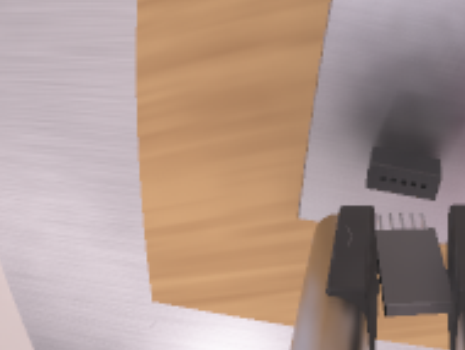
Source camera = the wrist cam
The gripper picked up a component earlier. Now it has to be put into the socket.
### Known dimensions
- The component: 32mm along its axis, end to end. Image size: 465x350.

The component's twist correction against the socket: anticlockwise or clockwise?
The twist correction is clockwise.
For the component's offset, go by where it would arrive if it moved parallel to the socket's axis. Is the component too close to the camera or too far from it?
Too far
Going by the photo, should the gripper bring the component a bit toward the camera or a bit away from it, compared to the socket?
A bit toward the camera, 4.3 mm.
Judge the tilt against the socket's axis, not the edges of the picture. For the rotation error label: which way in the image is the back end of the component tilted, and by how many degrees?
Right, 7°
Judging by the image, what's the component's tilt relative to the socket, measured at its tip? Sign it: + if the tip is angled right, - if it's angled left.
-7°
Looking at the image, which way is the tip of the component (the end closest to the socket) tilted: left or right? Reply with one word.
left
